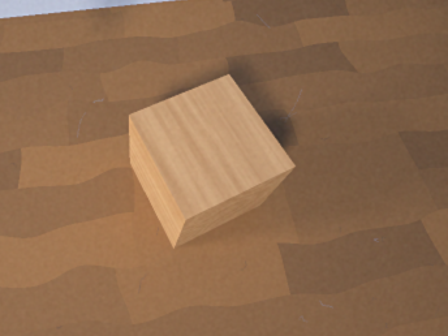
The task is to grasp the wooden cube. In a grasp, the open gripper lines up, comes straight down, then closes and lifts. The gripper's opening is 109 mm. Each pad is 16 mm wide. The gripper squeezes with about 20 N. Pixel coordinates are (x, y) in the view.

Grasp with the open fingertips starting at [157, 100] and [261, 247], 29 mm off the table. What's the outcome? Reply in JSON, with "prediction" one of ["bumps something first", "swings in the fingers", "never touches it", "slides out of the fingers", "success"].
{"prediction": "success"}
